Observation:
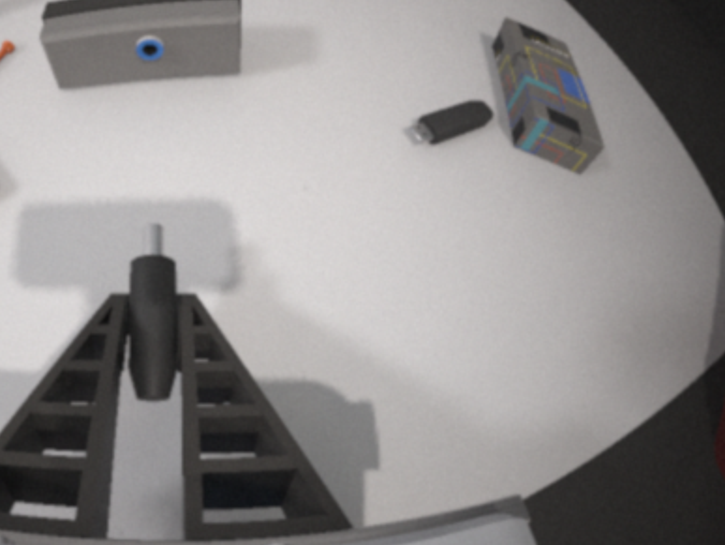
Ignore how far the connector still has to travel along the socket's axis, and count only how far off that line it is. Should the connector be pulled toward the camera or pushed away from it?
pushed

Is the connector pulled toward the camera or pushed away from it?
pulled

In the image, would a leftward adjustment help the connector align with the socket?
Yes
